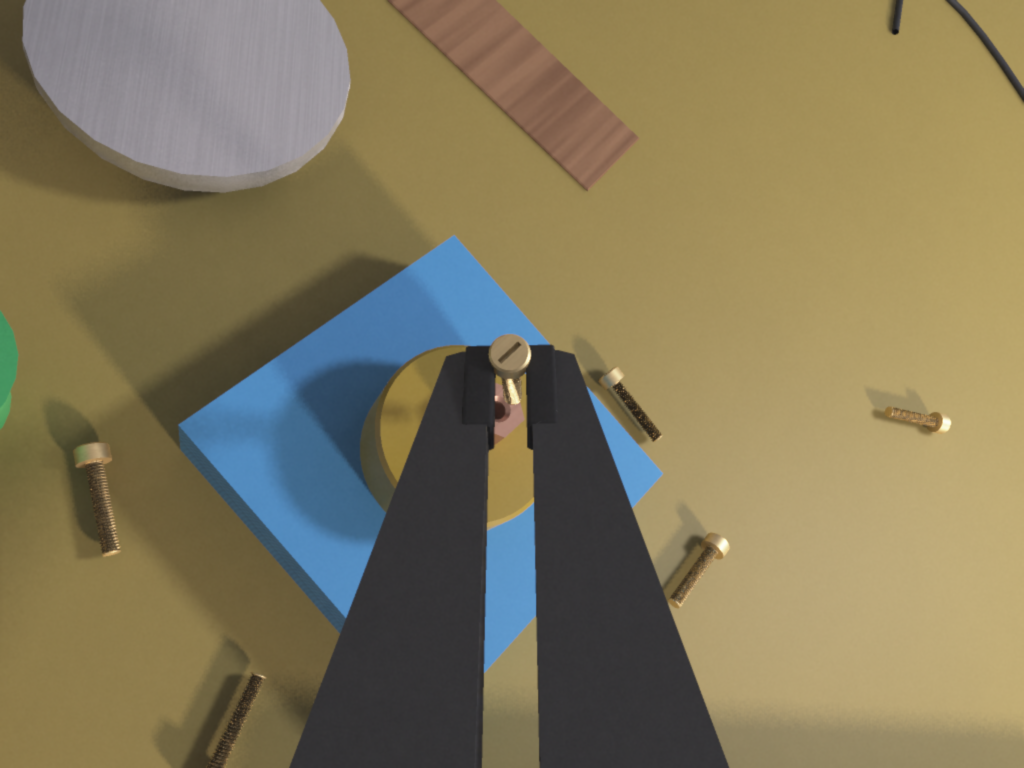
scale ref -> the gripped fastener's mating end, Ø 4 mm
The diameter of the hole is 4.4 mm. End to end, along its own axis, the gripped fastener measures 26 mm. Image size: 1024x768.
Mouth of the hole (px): (497, 408)
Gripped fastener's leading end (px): (512, 396)
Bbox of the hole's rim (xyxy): [488, 399, 506, 418]
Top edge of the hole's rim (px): (497, 399)
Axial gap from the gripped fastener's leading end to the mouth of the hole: 7.9 mm
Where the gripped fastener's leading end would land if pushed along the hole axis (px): (499, 407)
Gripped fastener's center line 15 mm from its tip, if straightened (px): (540, 372)
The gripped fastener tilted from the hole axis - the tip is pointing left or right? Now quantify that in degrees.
Right, 22 degrees
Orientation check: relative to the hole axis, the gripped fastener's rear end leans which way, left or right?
Left
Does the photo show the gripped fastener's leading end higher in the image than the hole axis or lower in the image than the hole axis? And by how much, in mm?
Higher, 0.4 mm
